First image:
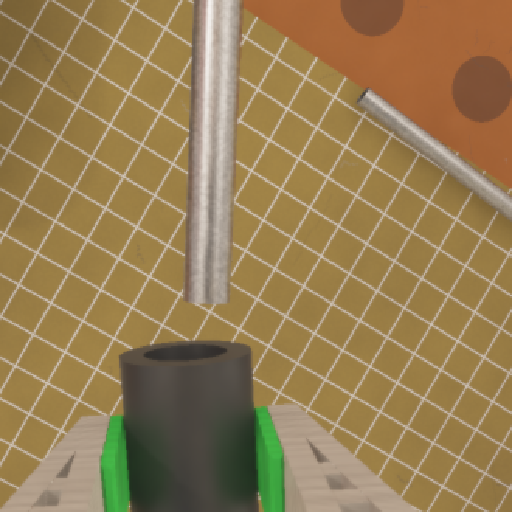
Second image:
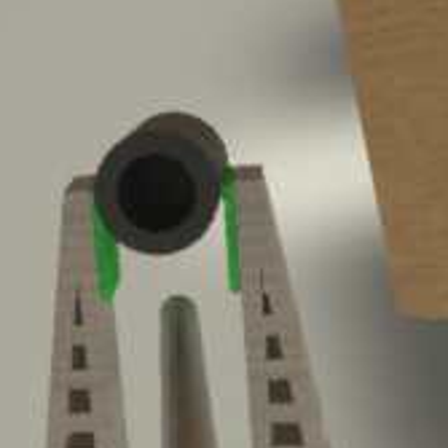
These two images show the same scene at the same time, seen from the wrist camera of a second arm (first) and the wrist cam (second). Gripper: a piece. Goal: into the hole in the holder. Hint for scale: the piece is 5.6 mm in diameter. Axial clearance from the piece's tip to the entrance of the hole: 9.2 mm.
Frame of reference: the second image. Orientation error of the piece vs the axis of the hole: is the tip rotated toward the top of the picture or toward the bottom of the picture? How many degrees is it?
Down, 1°
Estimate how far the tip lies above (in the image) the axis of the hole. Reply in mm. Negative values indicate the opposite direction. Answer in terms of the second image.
-16.3
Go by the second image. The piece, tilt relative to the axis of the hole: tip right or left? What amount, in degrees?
Left, 5°
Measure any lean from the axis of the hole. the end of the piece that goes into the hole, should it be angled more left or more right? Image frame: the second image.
right
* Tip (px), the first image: (206, 300)
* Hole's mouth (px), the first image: (185, 352)
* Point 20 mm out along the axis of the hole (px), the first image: (176, 211)
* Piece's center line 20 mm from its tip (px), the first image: (213, 129)
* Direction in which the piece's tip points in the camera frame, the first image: [-0.03, 0.99, 0.17]
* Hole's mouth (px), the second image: (156, 193)
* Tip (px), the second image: (178, 313)
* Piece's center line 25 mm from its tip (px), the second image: (181, 355)
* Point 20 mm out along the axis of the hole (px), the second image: (142, 213)
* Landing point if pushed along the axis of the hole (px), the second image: (183, 299)
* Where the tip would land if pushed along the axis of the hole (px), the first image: (210, 376)
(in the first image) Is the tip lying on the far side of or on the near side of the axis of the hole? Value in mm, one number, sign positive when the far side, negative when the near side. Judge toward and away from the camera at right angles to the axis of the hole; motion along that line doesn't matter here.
-16.5
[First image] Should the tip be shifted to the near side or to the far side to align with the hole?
Far side
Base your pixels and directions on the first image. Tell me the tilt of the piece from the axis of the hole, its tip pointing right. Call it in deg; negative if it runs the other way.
-5
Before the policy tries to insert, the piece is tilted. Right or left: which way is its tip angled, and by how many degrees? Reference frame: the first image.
Left, 5 degrees
